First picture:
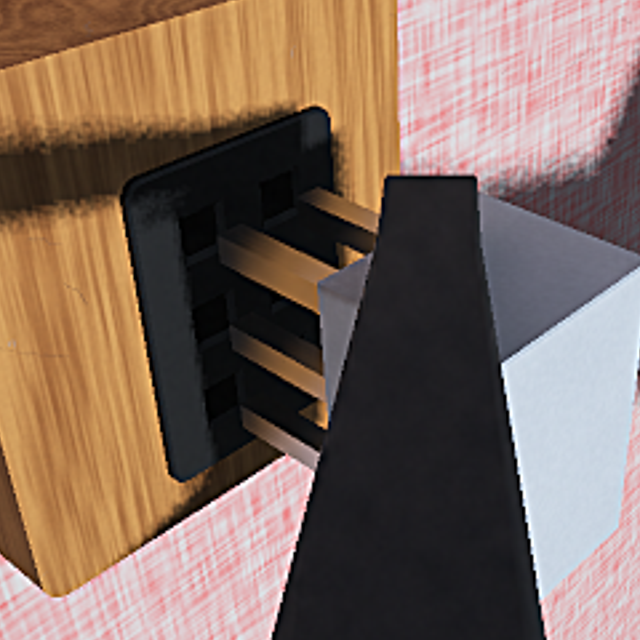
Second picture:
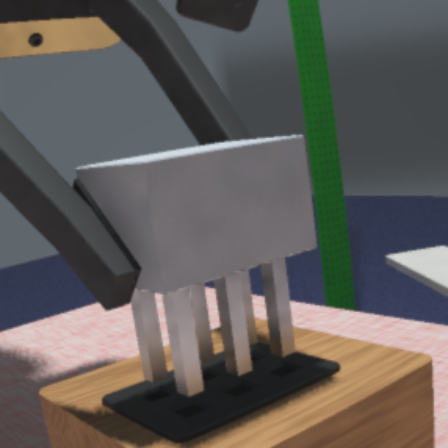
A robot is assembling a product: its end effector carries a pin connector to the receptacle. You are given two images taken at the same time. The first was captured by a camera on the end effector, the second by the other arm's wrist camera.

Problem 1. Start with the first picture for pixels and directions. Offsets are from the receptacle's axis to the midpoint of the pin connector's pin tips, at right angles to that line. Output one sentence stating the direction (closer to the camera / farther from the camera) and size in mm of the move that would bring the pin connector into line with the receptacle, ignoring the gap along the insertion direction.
Move it 0.8 mm closer to the camera.
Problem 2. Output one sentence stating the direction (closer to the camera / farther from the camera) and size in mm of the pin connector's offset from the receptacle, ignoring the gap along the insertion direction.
The pin connector is 0.8 mm farther from the camera.
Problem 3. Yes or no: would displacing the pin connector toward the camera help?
Yes
